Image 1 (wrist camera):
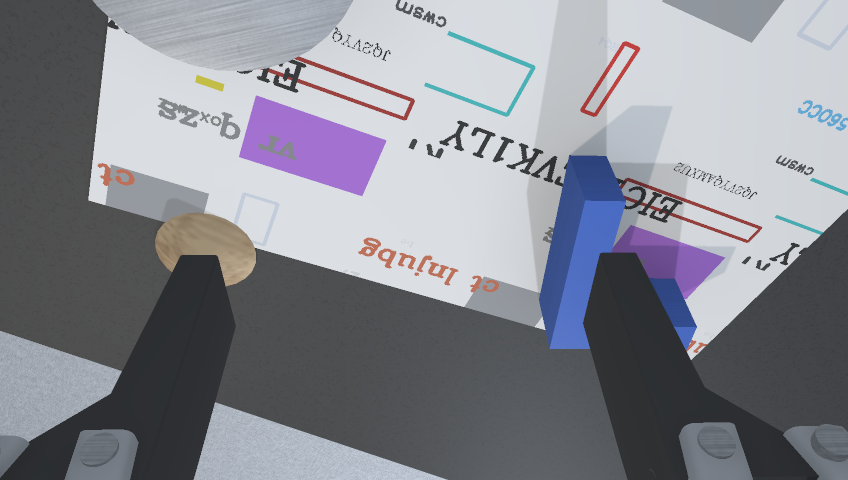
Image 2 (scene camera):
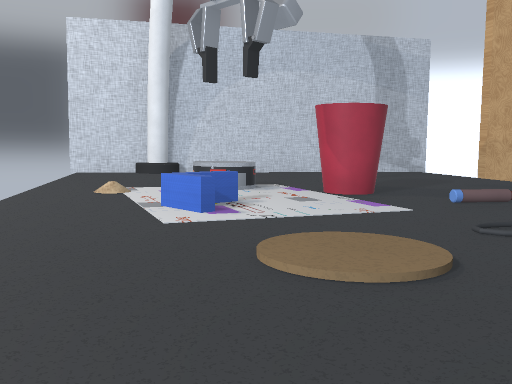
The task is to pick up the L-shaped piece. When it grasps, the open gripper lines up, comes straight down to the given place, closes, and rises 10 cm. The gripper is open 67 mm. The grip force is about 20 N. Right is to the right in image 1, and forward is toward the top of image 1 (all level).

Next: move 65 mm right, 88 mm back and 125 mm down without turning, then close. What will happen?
It's held firmly, and lifts cleanly.

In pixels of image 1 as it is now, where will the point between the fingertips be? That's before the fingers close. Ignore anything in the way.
[565, 230]

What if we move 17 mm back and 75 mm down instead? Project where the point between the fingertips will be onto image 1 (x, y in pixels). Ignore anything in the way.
[410, 150]

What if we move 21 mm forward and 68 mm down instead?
[408, 35]
